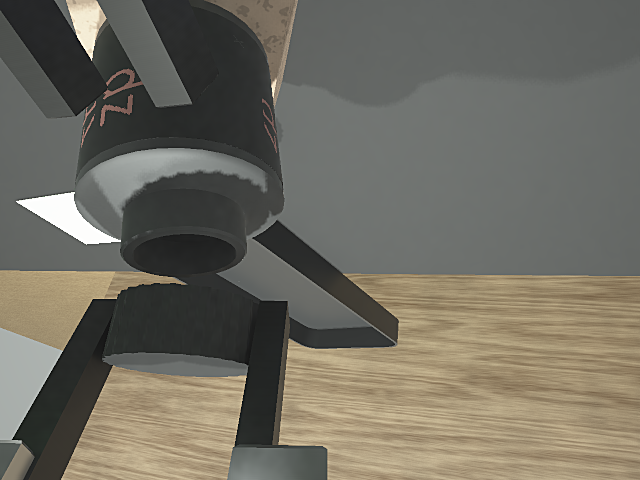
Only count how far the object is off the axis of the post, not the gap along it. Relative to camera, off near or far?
Far
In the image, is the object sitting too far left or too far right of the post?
Right
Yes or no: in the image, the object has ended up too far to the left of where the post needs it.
No
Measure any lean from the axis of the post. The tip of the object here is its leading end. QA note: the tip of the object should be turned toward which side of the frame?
Left
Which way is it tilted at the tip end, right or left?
right
